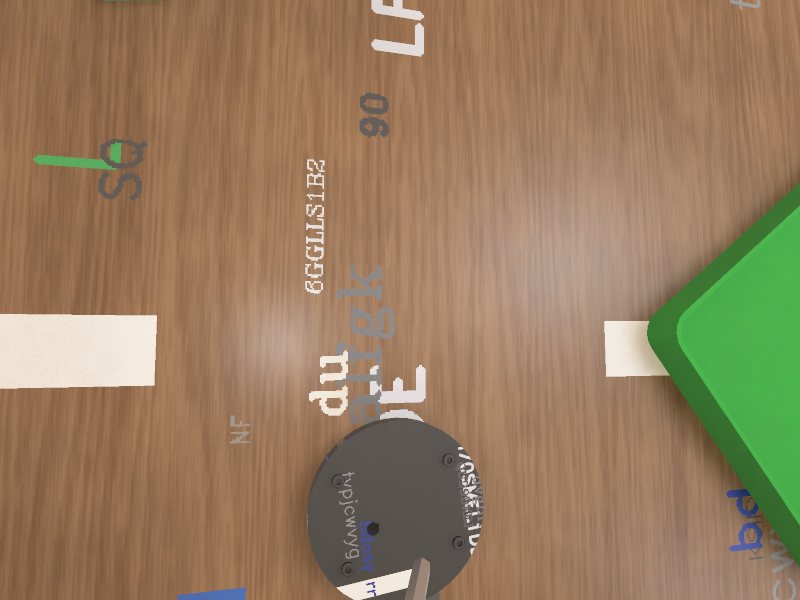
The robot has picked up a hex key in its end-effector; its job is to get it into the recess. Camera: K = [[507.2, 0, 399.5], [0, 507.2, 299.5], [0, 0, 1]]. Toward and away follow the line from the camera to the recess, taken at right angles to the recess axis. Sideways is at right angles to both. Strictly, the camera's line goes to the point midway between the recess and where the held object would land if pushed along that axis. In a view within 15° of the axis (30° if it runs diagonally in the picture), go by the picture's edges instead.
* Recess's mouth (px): (373, 528)
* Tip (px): (422, 566)
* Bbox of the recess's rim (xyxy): [366, 522, 379, 535]
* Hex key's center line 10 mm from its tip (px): (418, 585)
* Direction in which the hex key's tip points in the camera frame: [0.14, 0.03, 0.99]
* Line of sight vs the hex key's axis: 26°
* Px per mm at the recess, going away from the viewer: 2.5
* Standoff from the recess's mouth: 60 mm
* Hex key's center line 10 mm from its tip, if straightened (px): (433, 582)
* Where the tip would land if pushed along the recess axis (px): (377, 500)

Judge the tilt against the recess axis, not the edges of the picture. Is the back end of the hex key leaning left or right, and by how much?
Left, 21°

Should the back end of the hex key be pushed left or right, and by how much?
Right, 21°

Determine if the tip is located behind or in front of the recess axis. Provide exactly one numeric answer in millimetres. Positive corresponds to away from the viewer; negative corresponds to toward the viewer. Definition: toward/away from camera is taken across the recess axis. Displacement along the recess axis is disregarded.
-8

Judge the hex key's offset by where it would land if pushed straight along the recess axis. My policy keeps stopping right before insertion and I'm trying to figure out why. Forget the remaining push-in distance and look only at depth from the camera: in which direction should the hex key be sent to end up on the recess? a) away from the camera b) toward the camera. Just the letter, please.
a

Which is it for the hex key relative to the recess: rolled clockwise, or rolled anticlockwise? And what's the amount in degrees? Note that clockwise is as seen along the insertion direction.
Clockwise, 8°
